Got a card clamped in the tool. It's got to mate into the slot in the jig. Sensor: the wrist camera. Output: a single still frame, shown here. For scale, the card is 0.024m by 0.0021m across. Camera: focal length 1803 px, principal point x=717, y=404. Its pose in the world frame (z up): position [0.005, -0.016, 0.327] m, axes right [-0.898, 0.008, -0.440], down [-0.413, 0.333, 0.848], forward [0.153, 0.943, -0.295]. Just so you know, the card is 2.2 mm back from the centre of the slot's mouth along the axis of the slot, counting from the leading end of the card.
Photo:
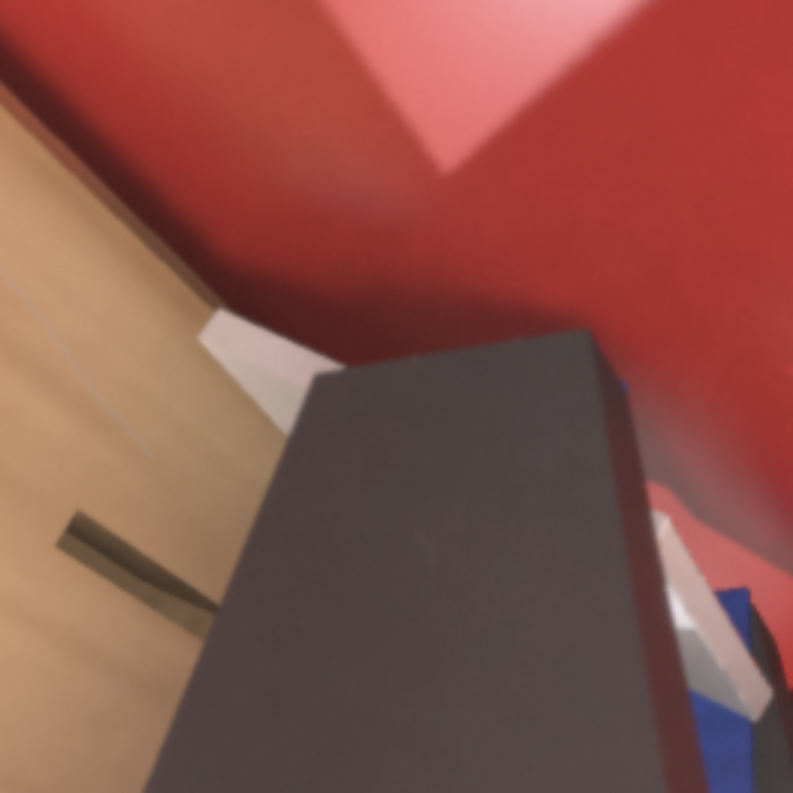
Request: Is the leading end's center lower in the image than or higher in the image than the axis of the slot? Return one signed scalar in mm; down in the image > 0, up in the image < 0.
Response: -12.9
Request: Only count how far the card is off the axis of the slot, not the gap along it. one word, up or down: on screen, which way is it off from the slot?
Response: up
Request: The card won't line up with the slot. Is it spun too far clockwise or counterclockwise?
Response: It's spun 3.9° too far clockwise.
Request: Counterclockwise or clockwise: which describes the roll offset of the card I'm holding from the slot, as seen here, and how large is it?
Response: Clockwise, 3.9°.
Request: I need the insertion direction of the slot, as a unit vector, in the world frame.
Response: [0.96, 0.27, 0.00]
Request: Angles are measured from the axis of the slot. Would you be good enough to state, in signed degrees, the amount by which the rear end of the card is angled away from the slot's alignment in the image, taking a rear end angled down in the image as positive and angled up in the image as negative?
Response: +3.3°
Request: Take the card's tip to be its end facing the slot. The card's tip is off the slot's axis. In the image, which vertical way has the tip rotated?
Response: Up
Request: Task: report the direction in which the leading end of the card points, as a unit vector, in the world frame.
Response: [0.95, 0.30, -0.06]
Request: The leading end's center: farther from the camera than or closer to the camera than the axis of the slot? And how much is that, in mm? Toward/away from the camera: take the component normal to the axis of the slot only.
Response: farther, 0.3 mm
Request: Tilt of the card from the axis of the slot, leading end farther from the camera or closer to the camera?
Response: farther
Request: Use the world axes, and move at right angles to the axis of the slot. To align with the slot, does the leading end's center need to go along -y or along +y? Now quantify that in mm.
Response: +y, 1.6 mm
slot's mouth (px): x=177, y=600
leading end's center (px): x=297, y=424
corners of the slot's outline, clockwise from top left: x=77, y=508, x=278, y=645, x=259, y=677, x=53, y=546
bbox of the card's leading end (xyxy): [194, 307, 382, 522]
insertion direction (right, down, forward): [-0.86, -0.31, 0.40]
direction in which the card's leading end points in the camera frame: [-0.83, -0.35, 0.44]
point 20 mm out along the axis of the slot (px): x=435, y=723
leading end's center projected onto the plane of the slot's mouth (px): x=271, y=413
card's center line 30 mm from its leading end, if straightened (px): x=708, y=591
